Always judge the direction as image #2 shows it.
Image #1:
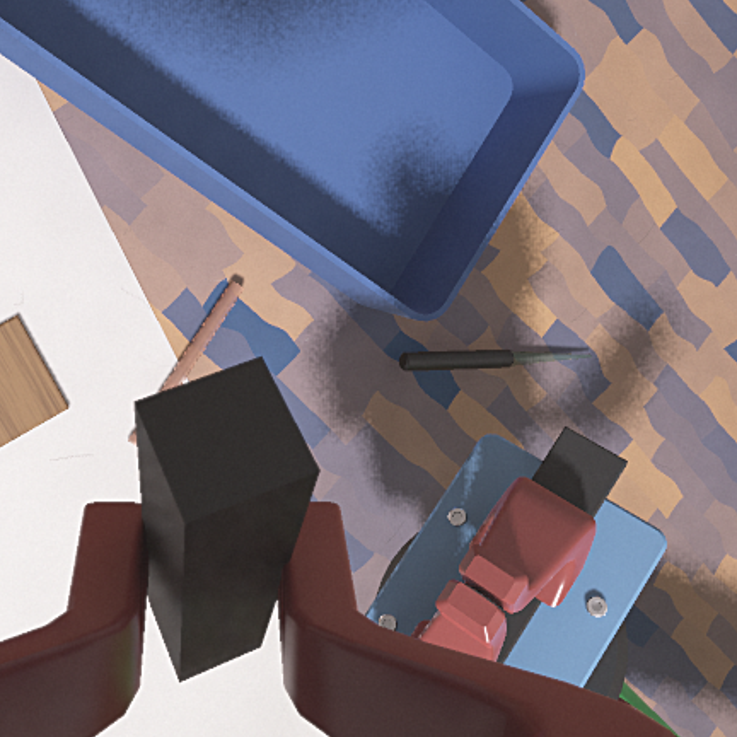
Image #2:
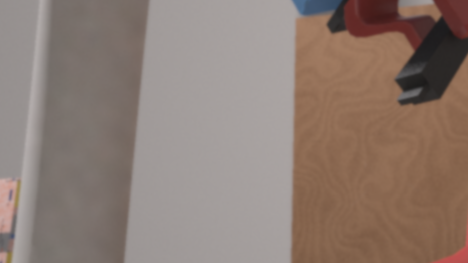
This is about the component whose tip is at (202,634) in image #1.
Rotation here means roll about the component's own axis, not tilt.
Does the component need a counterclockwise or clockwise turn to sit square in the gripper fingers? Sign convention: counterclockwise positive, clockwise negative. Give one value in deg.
23
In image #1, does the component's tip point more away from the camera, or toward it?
away
